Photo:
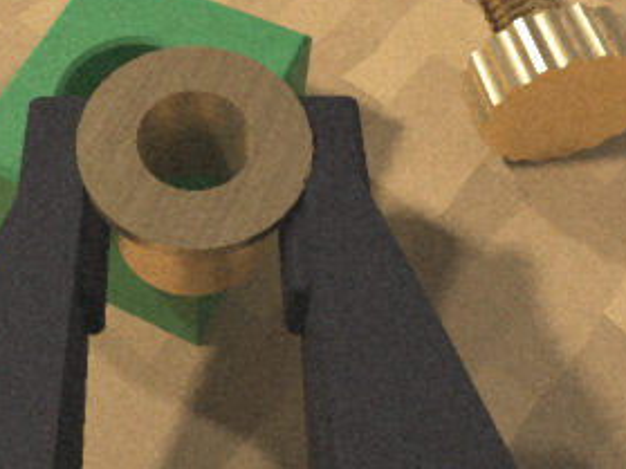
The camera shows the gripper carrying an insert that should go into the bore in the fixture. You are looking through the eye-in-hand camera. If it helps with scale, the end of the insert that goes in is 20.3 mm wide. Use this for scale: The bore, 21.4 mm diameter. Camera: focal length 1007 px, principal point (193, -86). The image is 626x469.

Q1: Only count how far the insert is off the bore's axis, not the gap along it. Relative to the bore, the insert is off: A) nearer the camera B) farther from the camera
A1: A
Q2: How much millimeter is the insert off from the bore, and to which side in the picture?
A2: 7.1 mm to the right
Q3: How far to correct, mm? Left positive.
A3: 7.1 mm
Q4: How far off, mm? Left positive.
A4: -7.1 mm
